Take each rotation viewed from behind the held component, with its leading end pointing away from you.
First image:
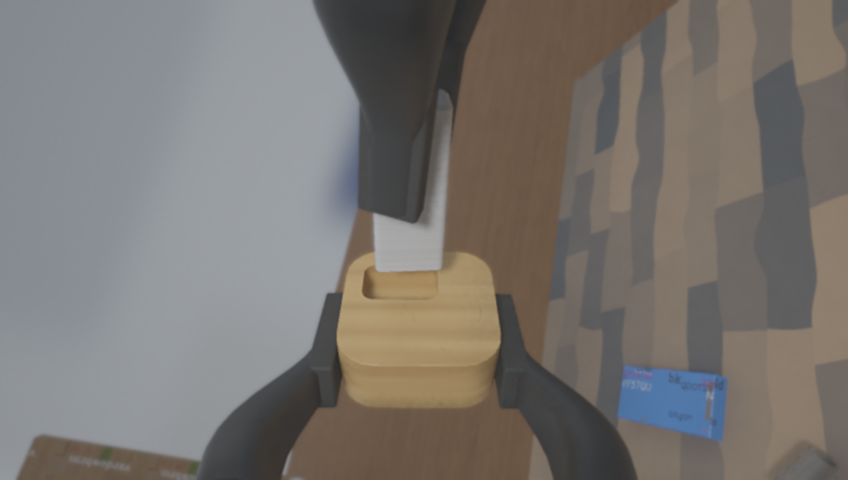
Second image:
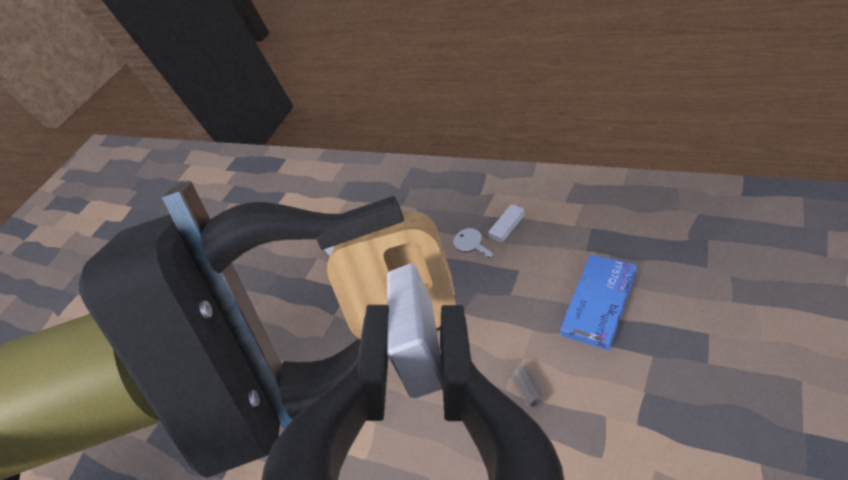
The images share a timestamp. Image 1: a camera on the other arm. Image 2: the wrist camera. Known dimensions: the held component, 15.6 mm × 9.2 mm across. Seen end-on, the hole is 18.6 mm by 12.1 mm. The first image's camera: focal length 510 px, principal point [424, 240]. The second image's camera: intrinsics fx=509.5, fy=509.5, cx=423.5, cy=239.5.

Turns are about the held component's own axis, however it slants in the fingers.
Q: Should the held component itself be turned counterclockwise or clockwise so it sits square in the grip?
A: clockwise
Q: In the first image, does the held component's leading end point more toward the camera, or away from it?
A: away
